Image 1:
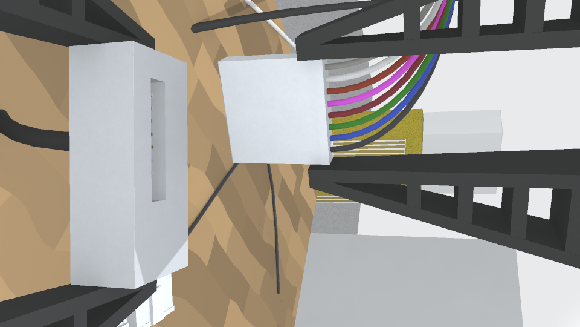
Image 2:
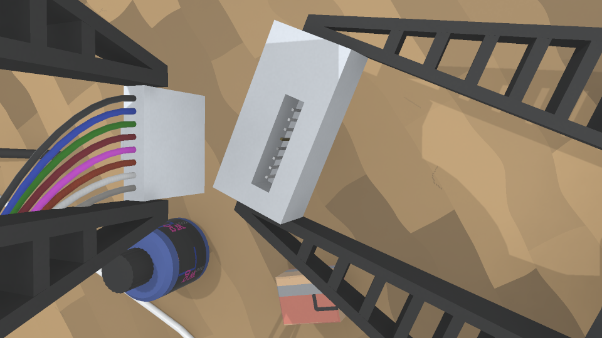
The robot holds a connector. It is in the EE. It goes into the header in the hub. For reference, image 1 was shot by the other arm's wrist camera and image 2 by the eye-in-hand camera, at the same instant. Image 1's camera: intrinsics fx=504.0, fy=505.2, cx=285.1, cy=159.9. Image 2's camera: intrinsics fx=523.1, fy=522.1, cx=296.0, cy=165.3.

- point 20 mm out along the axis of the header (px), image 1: (239, 138)
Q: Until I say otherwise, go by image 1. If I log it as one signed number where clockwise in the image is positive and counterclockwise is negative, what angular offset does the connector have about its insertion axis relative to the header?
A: -23°
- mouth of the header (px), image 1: (158, 140)
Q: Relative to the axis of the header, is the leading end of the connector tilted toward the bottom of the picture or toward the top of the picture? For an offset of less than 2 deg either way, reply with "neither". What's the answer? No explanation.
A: neither
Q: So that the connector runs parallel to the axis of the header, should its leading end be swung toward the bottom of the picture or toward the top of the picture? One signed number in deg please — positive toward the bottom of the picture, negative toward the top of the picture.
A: 1
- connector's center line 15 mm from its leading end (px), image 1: (284, 110)
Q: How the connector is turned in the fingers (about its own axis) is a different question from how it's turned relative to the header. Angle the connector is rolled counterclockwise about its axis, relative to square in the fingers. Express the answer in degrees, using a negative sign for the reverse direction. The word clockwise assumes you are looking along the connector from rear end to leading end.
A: 0
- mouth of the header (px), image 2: (277, 143)
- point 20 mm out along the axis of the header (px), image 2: (241, 144)
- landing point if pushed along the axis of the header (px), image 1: (194, 112)
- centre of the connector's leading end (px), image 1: (228, 111)
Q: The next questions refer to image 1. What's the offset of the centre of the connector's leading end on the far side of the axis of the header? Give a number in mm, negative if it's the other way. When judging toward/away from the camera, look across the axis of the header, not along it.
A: 19.0
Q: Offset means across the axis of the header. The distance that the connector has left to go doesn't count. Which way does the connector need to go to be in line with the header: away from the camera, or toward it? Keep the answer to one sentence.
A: It needs to go toward the camera.
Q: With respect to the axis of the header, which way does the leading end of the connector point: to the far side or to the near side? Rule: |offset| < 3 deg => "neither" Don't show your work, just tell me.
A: neither
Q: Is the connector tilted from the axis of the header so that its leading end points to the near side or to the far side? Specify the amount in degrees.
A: far side, 1 deg
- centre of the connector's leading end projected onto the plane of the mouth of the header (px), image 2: (216, 144)
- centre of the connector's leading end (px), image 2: (197, 144)
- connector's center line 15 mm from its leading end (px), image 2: (163, 143)
